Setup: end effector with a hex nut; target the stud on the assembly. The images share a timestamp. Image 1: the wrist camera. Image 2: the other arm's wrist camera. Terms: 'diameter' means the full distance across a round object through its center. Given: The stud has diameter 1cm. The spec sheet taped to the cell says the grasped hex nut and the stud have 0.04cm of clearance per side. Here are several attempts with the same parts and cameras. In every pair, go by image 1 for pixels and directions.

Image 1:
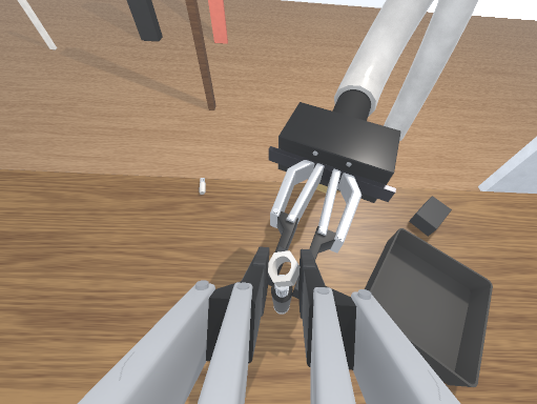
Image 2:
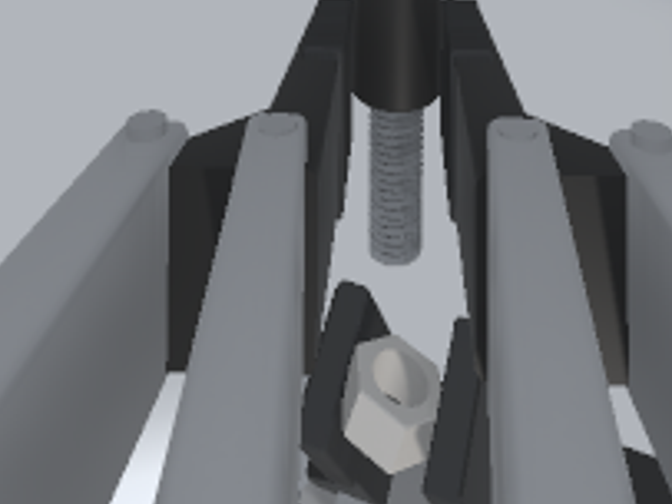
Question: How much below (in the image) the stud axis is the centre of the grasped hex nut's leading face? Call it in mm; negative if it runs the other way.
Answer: -1.9
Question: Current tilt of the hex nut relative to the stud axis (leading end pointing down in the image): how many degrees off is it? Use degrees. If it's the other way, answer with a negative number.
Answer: 7

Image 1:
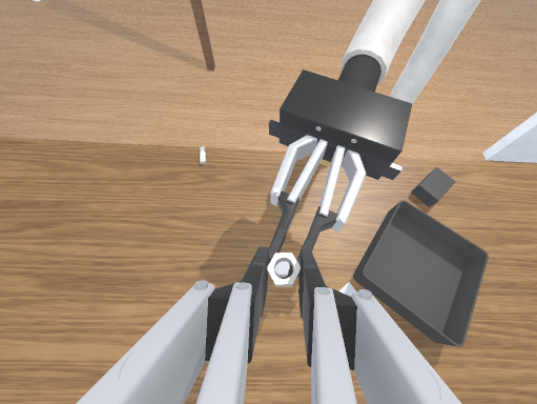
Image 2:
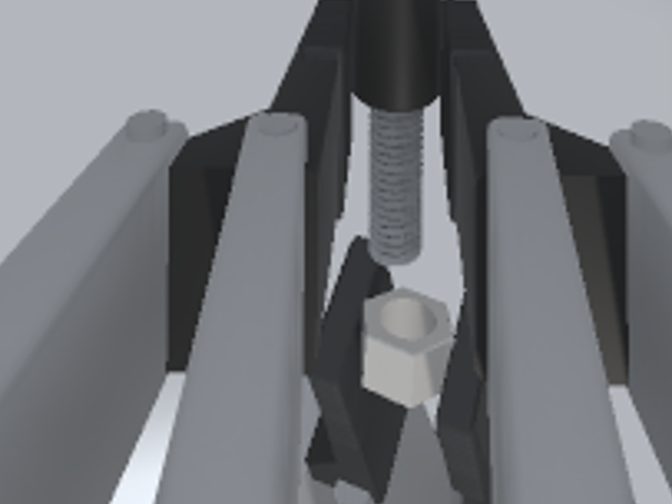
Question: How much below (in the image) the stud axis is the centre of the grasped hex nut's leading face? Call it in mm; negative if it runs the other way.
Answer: 3.4
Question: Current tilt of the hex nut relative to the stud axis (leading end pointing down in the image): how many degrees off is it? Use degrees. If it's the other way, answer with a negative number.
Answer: 7

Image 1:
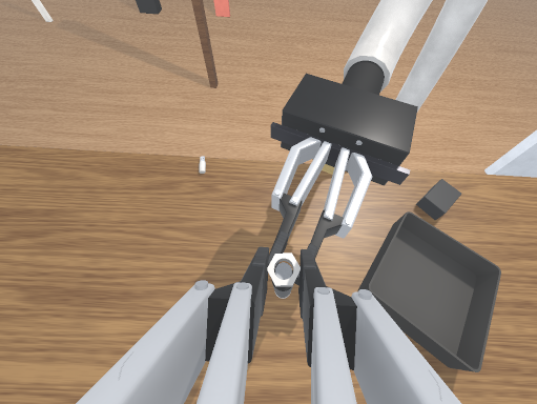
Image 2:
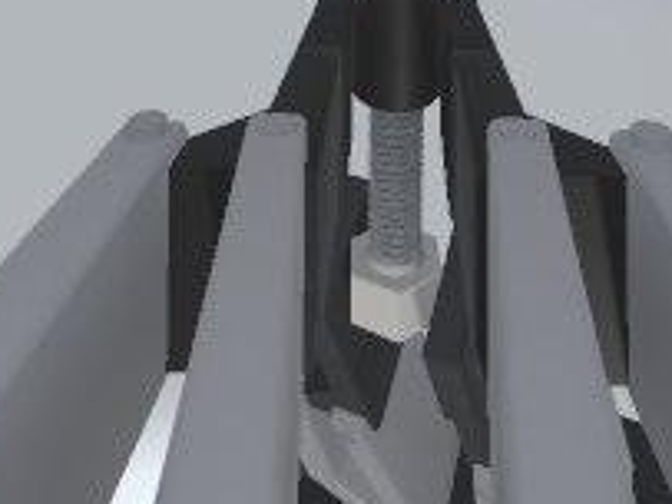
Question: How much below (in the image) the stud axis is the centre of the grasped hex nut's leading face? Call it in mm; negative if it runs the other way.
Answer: -0.1
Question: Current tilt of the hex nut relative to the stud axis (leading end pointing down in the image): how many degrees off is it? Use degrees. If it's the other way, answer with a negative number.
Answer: 0

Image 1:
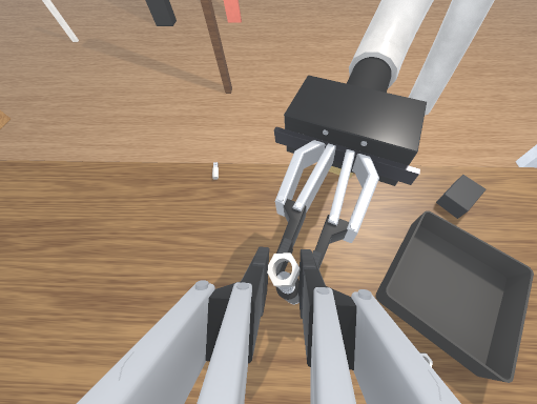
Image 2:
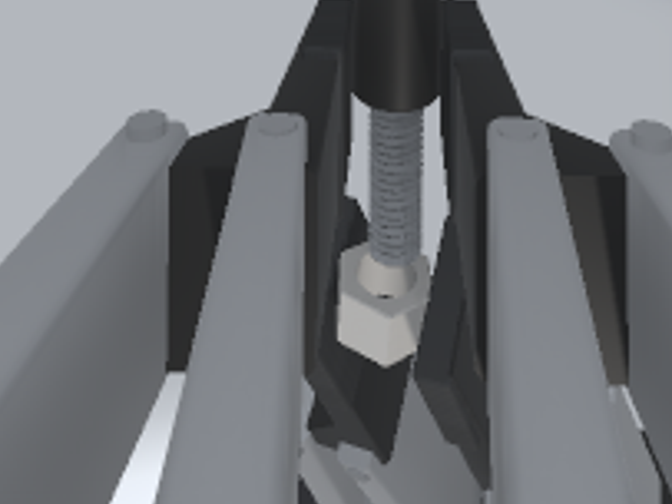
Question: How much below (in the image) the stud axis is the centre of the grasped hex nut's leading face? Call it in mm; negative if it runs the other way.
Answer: -4.8
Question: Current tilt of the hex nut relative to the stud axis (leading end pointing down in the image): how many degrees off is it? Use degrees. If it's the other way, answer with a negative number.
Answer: 0
